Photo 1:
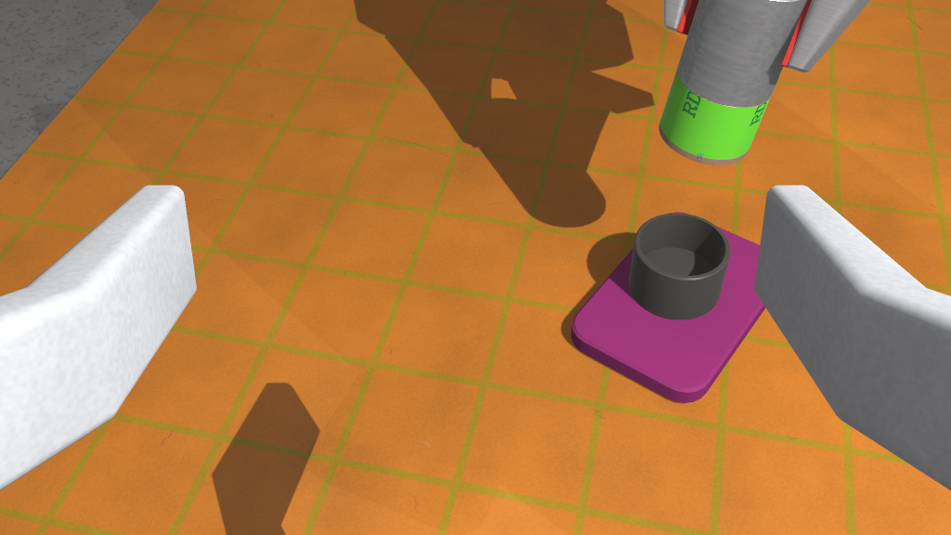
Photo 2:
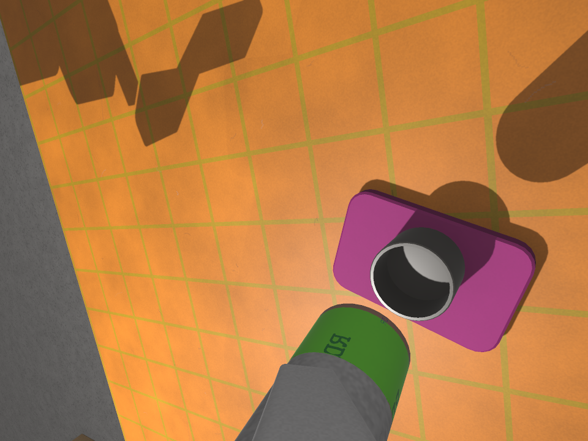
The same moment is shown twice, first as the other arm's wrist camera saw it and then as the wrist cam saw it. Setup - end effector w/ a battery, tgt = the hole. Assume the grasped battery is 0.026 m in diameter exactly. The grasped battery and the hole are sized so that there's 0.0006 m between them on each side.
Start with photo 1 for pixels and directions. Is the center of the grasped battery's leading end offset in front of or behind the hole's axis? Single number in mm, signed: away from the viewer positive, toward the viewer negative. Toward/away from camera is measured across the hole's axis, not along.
0
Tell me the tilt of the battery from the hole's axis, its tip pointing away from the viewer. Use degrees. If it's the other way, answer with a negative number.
-5
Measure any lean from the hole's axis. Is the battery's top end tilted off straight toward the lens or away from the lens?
Away from the lens, 5 degrees.
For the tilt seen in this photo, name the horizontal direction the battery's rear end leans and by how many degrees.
Right, 7°
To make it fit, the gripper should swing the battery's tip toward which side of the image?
Right
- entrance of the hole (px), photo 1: (682, 244)
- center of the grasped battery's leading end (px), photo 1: (703, 137)
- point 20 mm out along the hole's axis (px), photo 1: (691, 197)
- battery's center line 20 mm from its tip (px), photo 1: (725, 77)
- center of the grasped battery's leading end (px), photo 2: (360, 344)
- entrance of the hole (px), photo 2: (409, 282)
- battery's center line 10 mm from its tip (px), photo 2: (347, 371)
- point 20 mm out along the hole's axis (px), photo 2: (390, 307)
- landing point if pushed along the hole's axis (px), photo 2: (409, 282)
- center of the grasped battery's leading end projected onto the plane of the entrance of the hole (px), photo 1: (682, 244)
